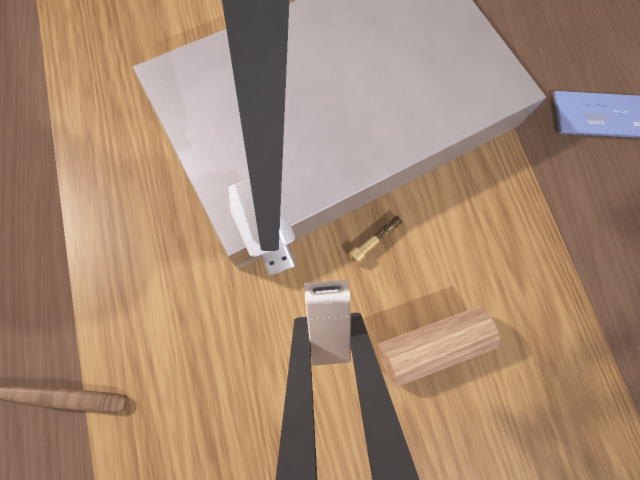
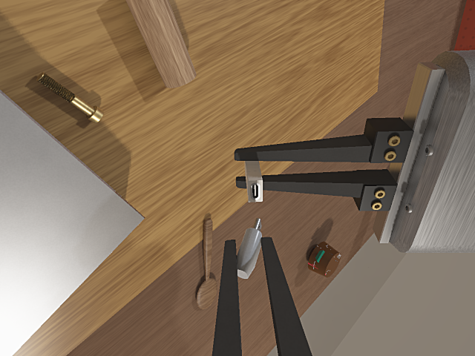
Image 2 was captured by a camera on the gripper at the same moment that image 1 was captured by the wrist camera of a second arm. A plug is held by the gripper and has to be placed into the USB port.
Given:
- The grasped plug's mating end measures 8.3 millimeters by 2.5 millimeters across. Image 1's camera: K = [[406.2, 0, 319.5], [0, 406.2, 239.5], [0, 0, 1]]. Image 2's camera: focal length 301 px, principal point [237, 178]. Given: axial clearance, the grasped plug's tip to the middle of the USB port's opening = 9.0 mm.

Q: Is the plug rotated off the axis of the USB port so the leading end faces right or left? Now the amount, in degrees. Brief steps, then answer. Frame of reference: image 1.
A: Leading end at [282, 270]
20 mm back along its center line: [254, 203]
If it were straight, that would be at [274, 208]
The difference has a component of 21.7 px left
At about 3.88 px/mm, that's 21.7 / 3.88 = 5.6 mm
Its tail end leans asin(5.6 / 20) = 16° that way, so its leading end points right
Final answer: Right, 16 deg
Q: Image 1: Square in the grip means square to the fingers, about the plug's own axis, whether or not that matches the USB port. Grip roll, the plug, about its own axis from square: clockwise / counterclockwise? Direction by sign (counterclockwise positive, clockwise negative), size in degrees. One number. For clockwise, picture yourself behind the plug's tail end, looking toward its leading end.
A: +5
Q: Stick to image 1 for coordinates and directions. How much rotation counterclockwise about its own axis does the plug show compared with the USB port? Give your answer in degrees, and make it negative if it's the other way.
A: +2
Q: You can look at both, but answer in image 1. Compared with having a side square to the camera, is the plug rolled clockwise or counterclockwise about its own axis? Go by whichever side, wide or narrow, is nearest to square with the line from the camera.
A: Clockwise
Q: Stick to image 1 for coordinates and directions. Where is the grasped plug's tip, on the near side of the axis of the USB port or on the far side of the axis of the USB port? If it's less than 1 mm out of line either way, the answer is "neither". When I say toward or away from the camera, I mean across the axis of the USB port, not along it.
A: neither
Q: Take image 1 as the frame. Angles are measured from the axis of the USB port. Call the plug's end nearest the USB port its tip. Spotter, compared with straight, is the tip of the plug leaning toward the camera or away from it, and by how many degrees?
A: Toward the camera, 23°
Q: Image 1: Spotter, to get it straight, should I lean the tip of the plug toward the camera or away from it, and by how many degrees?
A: Away from the camera, 23°
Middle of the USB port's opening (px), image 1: [326, 289]
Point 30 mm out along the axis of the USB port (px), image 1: [321, 199]
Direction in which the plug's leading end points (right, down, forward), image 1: [0.36, 0.91, 0.21]
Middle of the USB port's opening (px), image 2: [255, 191]
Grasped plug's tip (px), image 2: [258, 222]
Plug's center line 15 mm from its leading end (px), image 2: [249, 250]
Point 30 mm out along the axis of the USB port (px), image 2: [262, 235]
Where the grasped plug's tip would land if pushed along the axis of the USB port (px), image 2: [257, 210]
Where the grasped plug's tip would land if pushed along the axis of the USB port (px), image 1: [286, 294]
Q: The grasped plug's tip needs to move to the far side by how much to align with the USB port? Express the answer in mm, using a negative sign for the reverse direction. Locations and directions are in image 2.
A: -11.9
